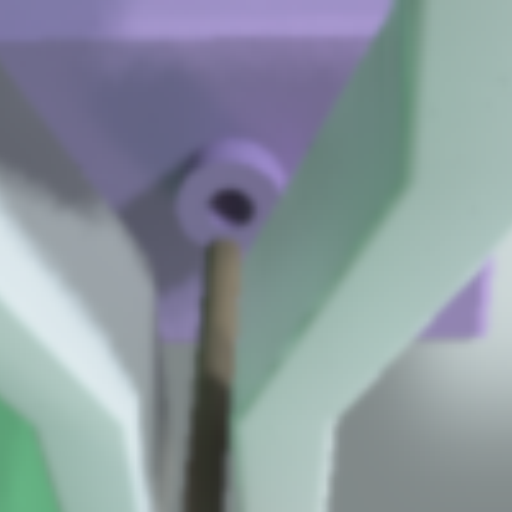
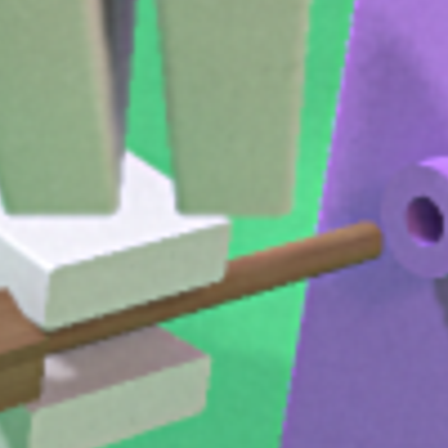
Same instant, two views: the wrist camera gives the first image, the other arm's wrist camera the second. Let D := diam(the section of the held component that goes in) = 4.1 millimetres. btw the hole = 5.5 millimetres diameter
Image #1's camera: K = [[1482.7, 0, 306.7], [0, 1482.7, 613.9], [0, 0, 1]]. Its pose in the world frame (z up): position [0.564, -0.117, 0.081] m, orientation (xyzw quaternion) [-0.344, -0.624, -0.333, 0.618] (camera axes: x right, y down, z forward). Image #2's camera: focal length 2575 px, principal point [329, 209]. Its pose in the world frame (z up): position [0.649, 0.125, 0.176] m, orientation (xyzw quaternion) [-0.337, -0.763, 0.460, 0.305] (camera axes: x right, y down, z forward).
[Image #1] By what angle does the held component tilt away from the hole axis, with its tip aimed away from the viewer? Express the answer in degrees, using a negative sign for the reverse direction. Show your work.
If it were straight, the held component would be seen about 36° from end-on
It's seen about 36° from end-on
Its rear end leans 36 - 36 = 0°
Final answer: 0
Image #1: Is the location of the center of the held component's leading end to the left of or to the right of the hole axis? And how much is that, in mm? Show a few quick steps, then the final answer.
Tip at [223, 252], hole at [230, 208]
Gap along the axis ≈ 8.3 mm
Pushed straight in, it lands at [226, 208]
Its miss has a component of 4.0 px to the left
Scale that way ≈ 8.83 px/mm
Offset = 4.0 / 8.83 = 0.5 mm
Final answer: Left, 0.5 mm
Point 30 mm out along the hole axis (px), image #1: [219, 381]
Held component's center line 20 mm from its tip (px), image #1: [214, 370]
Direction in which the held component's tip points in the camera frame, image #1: [0.01, -0.76, 0.65]
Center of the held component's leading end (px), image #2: [369, 240]
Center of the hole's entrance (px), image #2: [424, 221]
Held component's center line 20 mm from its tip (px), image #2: [229, 281]
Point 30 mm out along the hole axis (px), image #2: [217, 279]
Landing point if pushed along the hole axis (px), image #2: [423, 225]
